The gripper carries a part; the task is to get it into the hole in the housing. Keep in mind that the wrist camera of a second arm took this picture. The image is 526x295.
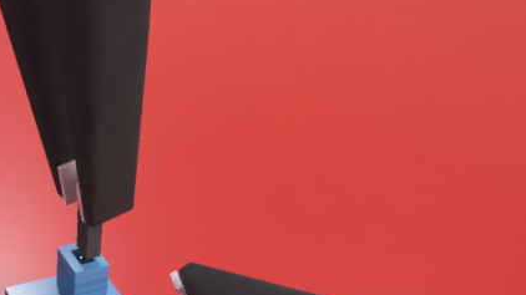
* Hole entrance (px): (82, 255)
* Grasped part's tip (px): (88, 251)
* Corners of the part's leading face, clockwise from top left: (76, 246), (90, 243), (100, 256), (86, 260)
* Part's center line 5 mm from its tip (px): (88, 239)
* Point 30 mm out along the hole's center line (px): (86, 176)
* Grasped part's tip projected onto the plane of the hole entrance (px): (87, 256)
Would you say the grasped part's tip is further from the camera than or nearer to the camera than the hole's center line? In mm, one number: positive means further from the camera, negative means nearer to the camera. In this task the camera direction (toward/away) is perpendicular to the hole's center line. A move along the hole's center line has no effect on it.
0.0
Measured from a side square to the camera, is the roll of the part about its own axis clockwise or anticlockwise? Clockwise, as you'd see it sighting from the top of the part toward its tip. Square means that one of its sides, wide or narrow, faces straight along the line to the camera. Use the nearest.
Anticlockwise
